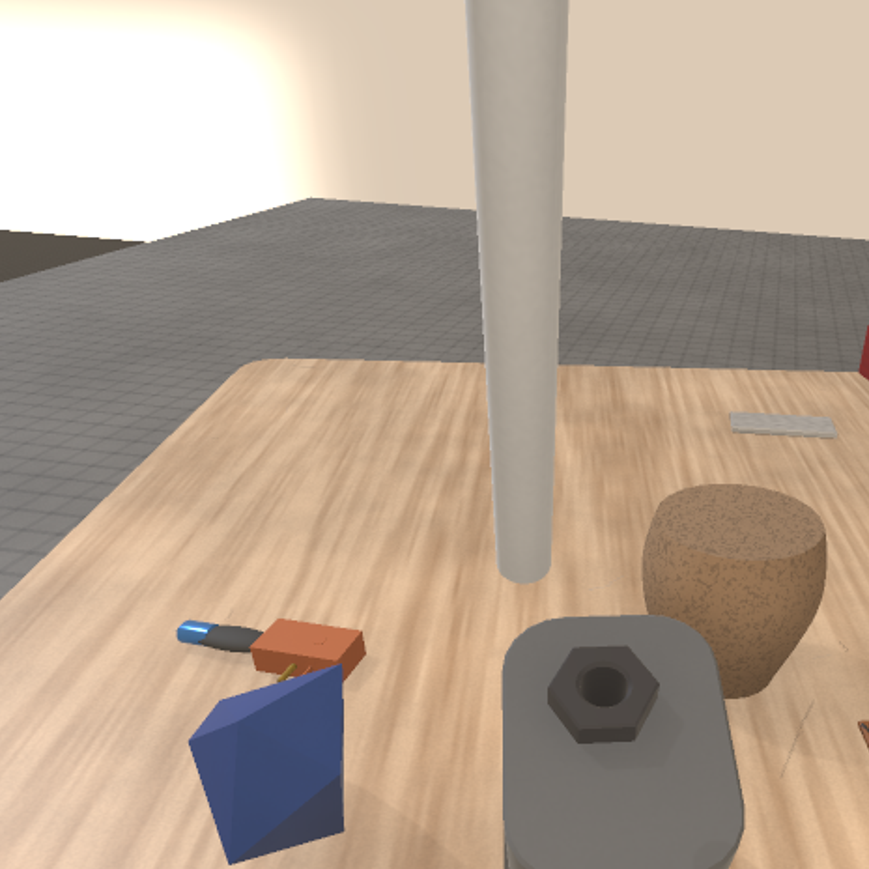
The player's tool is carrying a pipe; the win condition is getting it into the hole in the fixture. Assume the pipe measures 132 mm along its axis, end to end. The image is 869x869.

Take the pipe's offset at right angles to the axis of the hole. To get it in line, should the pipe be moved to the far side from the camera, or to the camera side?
To the camera side, 3.0 mm.

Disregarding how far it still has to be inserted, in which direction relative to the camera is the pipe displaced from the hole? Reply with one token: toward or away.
away

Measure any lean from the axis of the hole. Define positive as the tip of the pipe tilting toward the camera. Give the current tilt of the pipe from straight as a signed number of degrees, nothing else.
-3

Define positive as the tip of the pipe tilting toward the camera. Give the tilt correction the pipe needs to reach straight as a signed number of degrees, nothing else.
3

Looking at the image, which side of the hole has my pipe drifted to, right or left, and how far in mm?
Left, 11.0 mm

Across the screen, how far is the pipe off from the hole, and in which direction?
11.0 mm to the left
